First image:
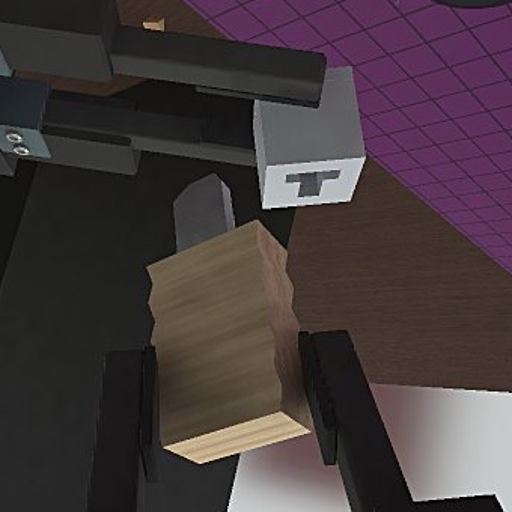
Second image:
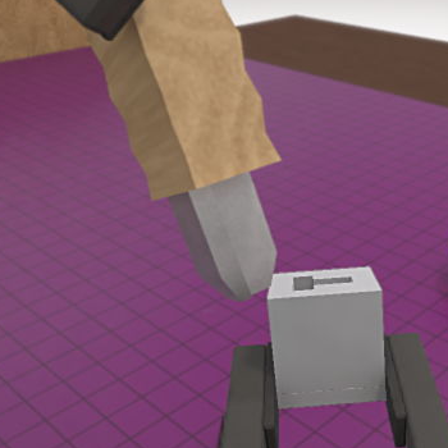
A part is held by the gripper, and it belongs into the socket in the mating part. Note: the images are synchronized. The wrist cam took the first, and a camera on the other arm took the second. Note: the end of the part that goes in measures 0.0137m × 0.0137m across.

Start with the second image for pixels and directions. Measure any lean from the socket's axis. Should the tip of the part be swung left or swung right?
It should be swung left.

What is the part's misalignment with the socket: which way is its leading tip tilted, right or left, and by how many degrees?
Right, 14 degrees

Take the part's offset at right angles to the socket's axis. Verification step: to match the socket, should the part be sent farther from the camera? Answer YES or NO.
YES

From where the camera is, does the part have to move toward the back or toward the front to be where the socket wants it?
back

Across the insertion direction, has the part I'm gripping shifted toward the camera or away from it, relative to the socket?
It has shifted toward the camera.

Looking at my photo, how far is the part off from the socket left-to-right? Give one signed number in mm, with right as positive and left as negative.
-15.6 mm

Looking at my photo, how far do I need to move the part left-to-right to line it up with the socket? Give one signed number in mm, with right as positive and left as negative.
+15.6 mm

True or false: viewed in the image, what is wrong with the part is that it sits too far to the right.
False
